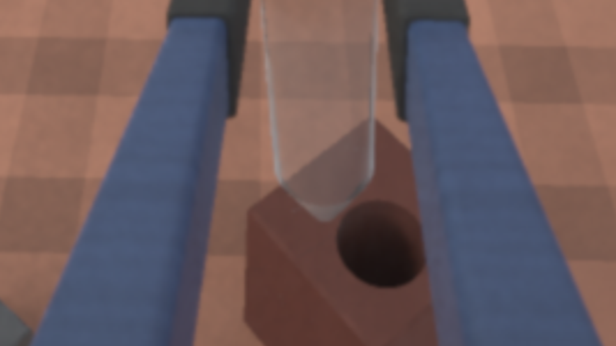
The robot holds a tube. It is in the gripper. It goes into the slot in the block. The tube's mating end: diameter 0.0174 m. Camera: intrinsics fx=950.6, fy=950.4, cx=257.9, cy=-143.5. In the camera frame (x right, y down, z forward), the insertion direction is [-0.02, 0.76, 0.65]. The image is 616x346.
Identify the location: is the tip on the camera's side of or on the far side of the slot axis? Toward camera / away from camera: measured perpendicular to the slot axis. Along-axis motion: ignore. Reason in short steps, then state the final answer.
Tip at (325, 210), slot at (382, 242)
Gap along the axis ≈ 15.4 mm
Pushed straight in, it lands at (319, 251)
Its miss has a component of 23.3 px towards the camera
Scale that way ≈ 4.84 px/mm
Offset = 23.3 / 4.84 = 4.8 mm
=> Camera's side
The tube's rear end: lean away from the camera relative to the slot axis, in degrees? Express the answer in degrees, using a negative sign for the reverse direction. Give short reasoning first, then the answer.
Tip at (325, 210)
50 mm back along its center line: (319, 28)
If it were straight, that would be at (348, 39)
The difference has a component of 6.6 px away from the camera
At about 5.22 px/mm, that's 6.6 / 5.22 = 1.3 mm
Its rear end leans asin(1.3 / 50) = 1° that way, so its tip points towards the camera
=> +1
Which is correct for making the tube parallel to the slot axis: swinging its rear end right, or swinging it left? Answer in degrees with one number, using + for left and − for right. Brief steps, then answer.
Tip at (325, 210)
50 mm back along its center line: (319, 28)
If it were straight, that would be at (348, 39)
The difference has a component of 30.6 px left
At about 6.65 px/mm, that's 30.6 / 6.65 = 4.6 mm
Its rear end leans asin(4.6 / 50) = 5° that way, so its tip points right
=> -5
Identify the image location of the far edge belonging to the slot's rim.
(388, 201)
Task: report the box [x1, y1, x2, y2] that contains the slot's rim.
[336, 199, 428, 288]
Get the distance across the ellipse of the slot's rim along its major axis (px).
96 px
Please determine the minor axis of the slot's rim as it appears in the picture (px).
85 px
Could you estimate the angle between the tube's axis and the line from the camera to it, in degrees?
31 deg
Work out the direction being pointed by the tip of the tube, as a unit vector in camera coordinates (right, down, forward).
[0.06, 0.79, 0.62]
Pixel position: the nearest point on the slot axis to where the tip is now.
(391, 202)
